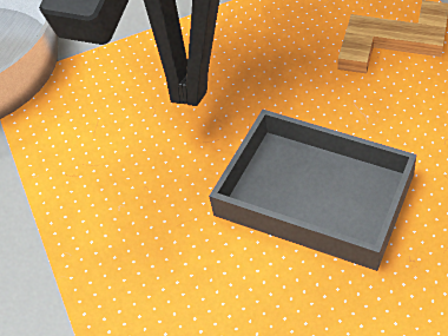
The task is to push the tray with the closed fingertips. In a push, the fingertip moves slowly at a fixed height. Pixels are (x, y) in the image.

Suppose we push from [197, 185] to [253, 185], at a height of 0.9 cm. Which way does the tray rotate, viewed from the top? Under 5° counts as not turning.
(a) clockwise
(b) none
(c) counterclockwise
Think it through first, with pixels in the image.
In the image, it goes mostly right.
The center of mass is at [316, 188].
The push's line passes through the center of mass.
Pushing right, through the center of mass, slides it with almost no turn.
Answer: b
